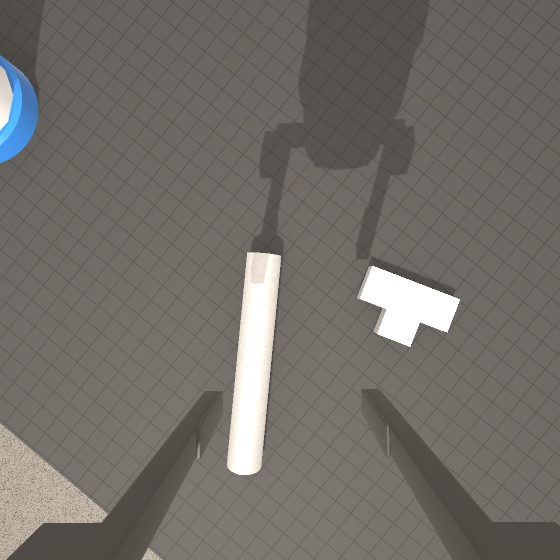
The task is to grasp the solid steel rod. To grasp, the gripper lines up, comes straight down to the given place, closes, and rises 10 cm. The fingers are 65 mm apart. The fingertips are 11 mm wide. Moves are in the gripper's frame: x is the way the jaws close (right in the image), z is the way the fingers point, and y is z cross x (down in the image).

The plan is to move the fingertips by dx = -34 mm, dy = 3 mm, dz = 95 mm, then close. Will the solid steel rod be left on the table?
Yes

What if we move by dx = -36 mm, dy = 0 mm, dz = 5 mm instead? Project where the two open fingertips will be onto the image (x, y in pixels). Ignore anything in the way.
(152, 399) and (284, 398)

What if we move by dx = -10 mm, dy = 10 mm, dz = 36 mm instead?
(218, 397) and (330, 396)
